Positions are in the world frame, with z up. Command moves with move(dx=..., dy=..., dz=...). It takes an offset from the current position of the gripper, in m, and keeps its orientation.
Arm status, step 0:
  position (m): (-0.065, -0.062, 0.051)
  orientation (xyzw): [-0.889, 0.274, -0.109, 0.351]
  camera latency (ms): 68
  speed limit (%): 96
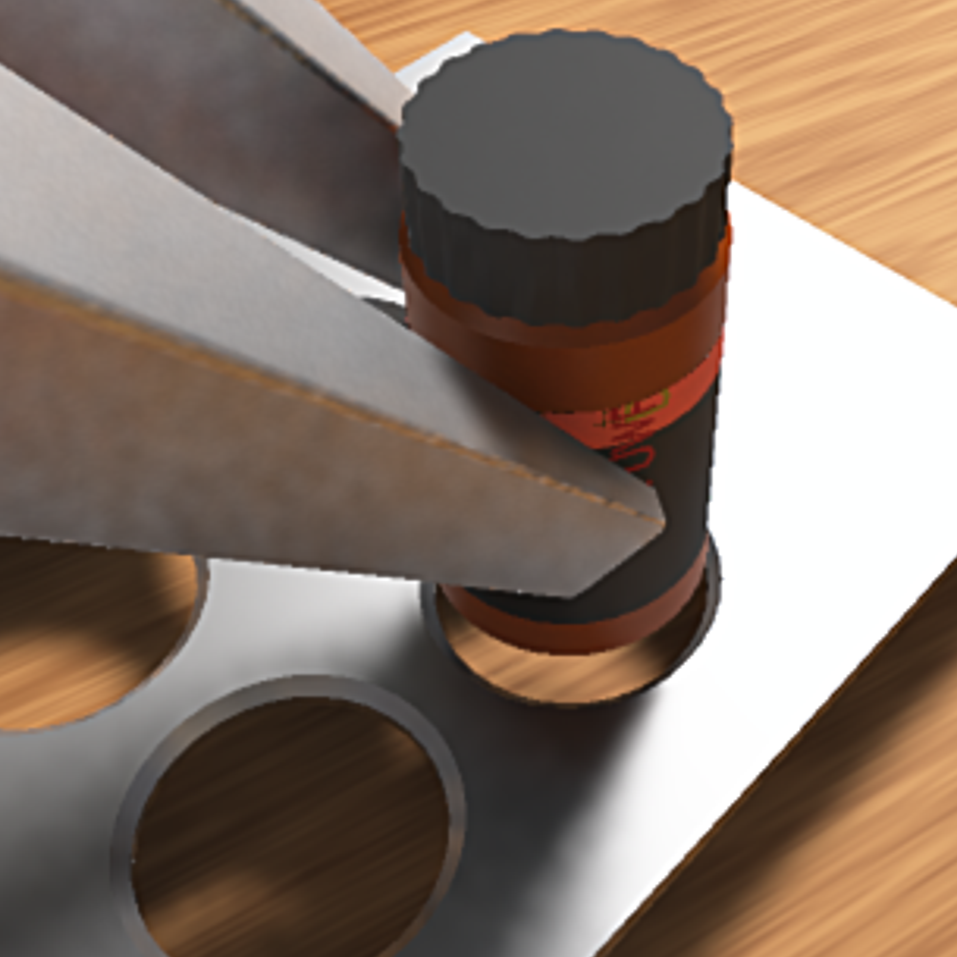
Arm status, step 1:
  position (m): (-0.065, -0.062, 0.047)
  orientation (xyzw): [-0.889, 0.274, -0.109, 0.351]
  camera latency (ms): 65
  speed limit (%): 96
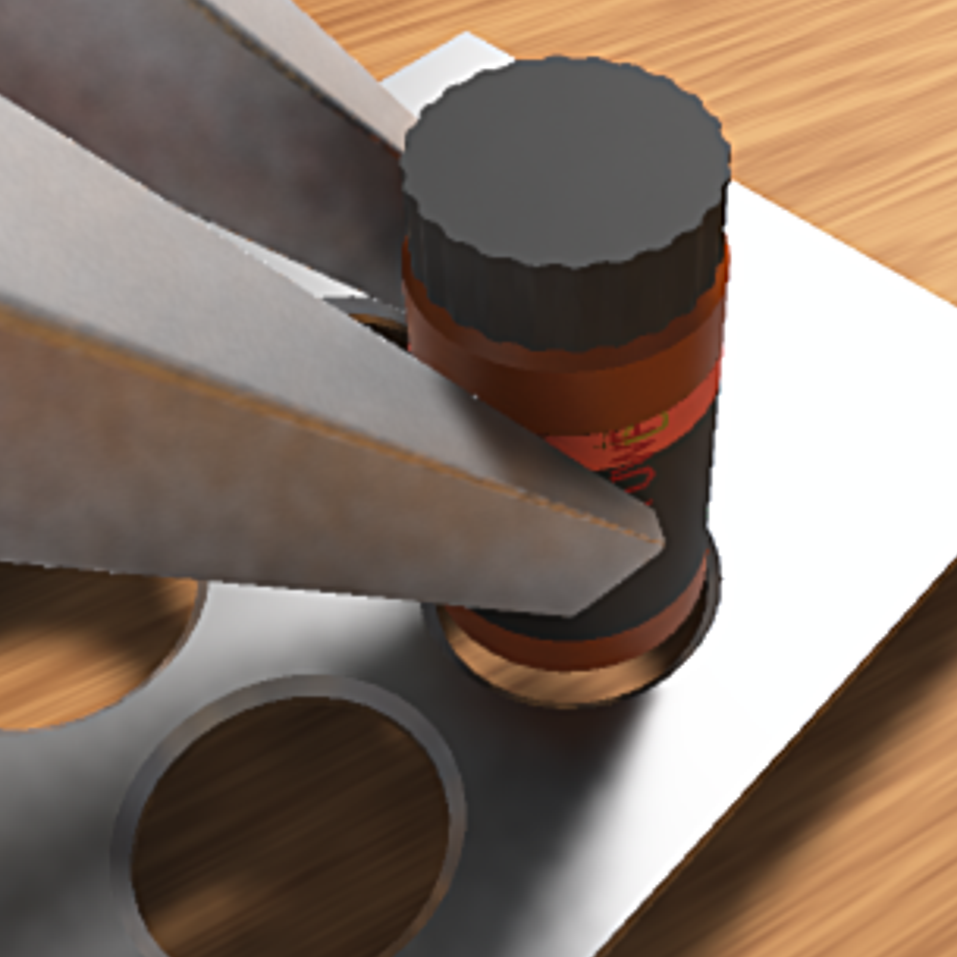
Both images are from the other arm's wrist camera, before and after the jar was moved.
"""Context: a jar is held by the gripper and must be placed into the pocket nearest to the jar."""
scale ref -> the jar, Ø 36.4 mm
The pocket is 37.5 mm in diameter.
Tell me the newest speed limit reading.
96%
